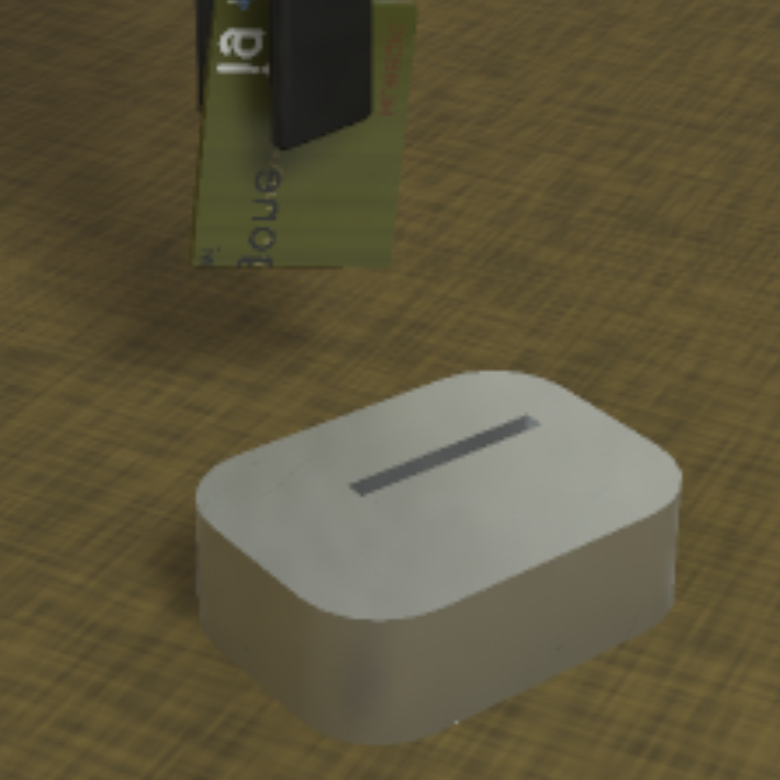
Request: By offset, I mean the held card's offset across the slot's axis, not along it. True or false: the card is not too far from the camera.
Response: False
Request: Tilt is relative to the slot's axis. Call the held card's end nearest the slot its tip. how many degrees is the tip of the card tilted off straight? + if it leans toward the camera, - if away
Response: +10°
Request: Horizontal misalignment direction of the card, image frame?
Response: left
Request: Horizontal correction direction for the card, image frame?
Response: right
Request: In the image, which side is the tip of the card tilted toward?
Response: Left
